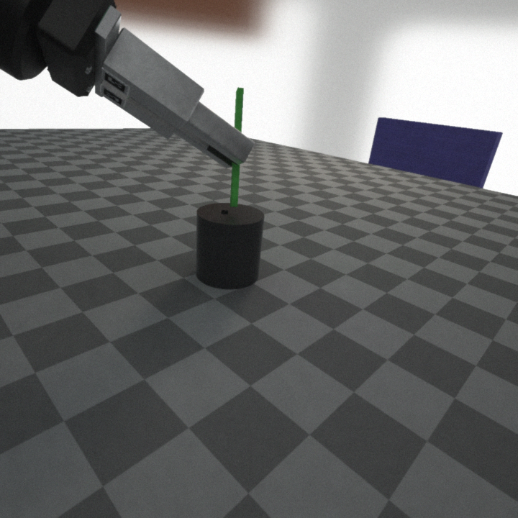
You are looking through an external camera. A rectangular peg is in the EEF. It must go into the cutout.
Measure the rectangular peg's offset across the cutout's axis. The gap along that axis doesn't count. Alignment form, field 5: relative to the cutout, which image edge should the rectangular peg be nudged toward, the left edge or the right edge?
Left edge
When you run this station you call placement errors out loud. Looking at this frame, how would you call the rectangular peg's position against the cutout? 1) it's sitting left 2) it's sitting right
2
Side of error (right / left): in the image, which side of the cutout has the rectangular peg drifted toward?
Right
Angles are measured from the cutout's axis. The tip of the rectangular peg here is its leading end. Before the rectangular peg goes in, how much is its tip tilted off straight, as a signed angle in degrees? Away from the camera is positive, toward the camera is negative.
-19.1°
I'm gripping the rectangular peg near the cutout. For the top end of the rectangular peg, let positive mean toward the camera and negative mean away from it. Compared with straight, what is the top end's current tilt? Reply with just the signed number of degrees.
-19.1
